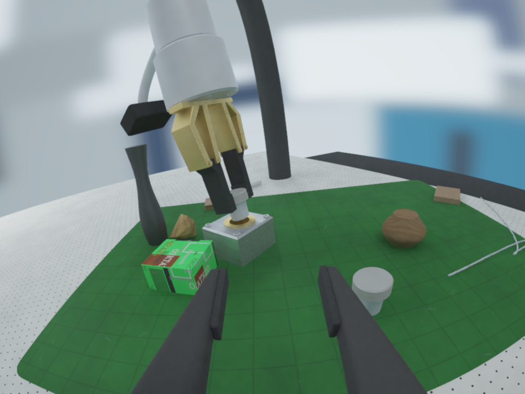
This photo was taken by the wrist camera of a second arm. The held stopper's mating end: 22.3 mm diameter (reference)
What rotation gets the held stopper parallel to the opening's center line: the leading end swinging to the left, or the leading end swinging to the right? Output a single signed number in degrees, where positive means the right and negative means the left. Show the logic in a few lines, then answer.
Leading end at (240, 217)
20 mm back along its center line: (235, 200)
If it were straight, that would be at (238, 200)
The difference has a component of 3.0 px to the left
At about 0.89 px/mm, that's 3.0 / 0.89 = 3.4 mm
Its tail end leans asin(3.4 / 20) = 10° that way, so its leading end points to the right
Answer: -10

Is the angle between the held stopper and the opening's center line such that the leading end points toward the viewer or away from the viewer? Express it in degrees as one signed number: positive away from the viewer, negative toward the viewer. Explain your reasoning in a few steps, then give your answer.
If it were straight, the held stopper would be seen about 68° from end-on
It's seen about 71° from end-on
Its tail end leans 71 - 68 = 3° away from the viewer, so its leading end points toward the viewer
Answer: -3
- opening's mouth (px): (239, 220)
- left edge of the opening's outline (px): (229, 222)
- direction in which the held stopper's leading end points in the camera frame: [0.28, 0.92, 0.28]
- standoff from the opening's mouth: 2.0 mm
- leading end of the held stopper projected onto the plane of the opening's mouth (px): (240, 218)
